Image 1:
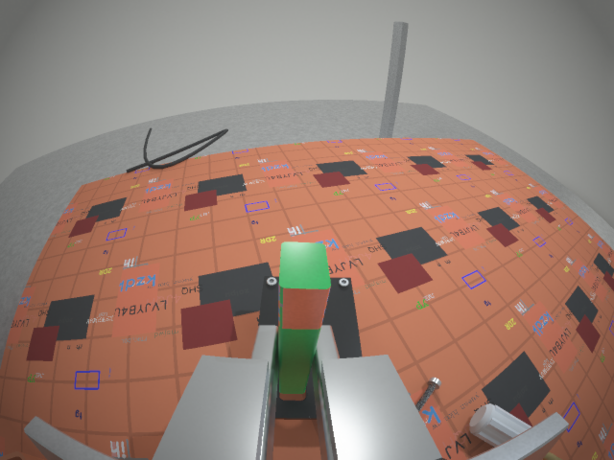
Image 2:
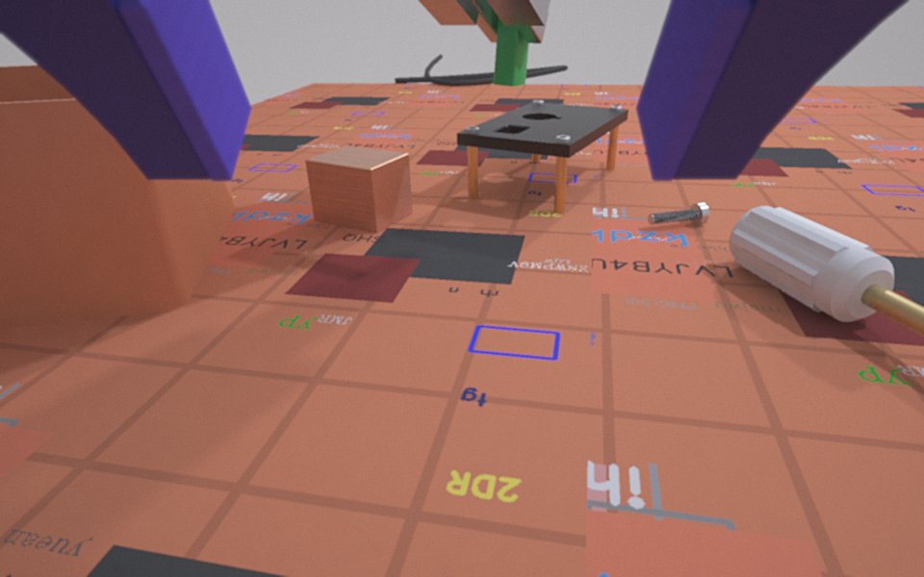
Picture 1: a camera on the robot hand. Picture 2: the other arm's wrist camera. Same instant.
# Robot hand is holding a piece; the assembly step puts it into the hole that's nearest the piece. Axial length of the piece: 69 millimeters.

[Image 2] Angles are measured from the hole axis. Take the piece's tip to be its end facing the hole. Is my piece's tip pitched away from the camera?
No.
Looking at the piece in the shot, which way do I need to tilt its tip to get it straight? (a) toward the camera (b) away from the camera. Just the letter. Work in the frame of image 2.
b
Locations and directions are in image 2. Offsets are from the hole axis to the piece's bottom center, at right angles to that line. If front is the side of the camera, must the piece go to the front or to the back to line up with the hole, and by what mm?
To the back, 3 mm.
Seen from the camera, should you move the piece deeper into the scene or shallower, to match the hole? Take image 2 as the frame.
Deeper
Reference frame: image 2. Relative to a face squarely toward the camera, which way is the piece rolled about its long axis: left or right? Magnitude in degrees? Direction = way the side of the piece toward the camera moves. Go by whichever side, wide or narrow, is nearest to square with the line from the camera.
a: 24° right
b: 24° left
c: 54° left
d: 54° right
b
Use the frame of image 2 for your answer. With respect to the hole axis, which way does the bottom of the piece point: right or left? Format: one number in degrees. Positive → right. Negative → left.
-4
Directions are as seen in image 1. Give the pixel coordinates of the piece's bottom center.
[291, 378]
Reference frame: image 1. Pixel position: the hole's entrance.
[292, 384]
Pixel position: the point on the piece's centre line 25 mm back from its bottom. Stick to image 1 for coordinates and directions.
[294, 353]
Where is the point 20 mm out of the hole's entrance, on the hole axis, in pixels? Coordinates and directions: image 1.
[292, 372]
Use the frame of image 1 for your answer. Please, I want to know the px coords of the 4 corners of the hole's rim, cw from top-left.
[280, 368], [305, 369], [305, 400], [279, 399]
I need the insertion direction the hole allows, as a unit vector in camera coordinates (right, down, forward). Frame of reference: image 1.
[-0.03, 0.76, 0.64]
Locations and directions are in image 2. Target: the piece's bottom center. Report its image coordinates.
[509, 84]
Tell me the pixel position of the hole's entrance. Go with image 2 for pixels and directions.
[511, 129]
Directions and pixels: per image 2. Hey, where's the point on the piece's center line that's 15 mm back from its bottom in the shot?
[512, 49]
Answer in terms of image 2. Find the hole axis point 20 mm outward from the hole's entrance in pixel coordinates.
[512, 86]
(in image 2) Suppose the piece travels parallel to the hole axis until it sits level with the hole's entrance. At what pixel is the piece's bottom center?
[508, 130]
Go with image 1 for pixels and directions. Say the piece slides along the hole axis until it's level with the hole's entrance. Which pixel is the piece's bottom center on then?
[292, 389]
